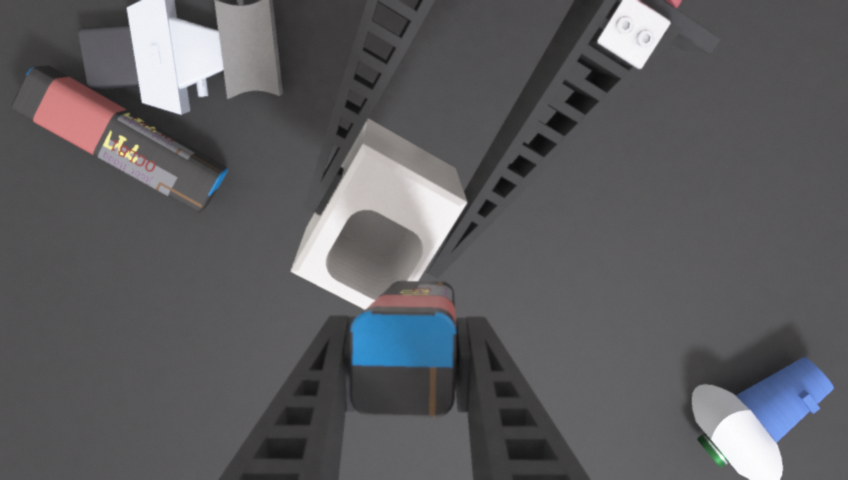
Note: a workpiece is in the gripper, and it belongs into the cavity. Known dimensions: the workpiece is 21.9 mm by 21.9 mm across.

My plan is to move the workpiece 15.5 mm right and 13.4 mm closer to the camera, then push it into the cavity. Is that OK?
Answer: No. That move goes the wrong way. Tilt the workpiece's rear end 4° right and 18° farther from the camera, pivoting on its tip. Twist it 30° clockwise, as seen from its rear end. Shift the workpiece 15.5 mm left and 13.4 mm closer to the camera. Then slide it straight in.
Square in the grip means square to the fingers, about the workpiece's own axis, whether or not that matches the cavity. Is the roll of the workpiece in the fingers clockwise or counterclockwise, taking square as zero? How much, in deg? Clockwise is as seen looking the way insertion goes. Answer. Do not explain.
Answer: 0°
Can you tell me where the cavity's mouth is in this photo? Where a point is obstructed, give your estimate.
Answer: (374, 256)
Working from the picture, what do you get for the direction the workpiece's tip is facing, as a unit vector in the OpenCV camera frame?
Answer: [0.04, -0.02, 1.00]
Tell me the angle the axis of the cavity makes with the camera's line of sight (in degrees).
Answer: 21
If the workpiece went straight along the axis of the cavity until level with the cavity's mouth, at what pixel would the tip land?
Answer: (419, 291)
